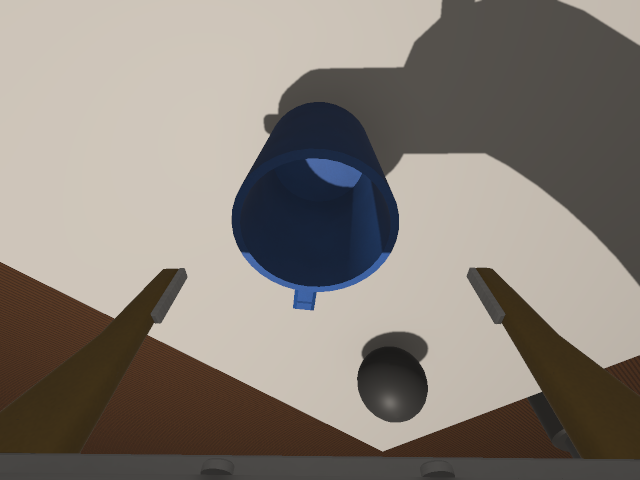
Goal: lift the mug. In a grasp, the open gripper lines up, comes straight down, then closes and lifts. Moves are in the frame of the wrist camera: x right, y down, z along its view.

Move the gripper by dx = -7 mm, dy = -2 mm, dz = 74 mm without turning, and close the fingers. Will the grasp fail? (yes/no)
no

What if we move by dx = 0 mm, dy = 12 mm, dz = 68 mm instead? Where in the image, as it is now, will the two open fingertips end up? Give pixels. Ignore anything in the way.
(237, 280) and (409, 280)

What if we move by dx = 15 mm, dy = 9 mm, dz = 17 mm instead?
(239, 288) and (482, 288)

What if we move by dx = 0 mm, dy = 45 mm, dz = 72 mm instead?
(239, 332) and (407, 332)

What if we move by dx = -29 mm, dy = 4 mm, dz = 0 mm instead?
(106, 282) and (385, 282)

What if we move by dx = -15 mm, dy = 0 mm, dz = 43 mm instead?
(195, 262) and (395, 262)

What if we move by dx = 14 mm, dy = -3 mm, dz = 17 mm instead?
(238, 261) and (481, 261)

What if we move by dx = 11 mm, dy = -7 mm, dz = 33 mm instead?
(239, 250) and (455, 249)

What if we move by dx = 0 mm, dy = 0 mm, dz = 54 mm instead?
(231, 261) and (419, 260)
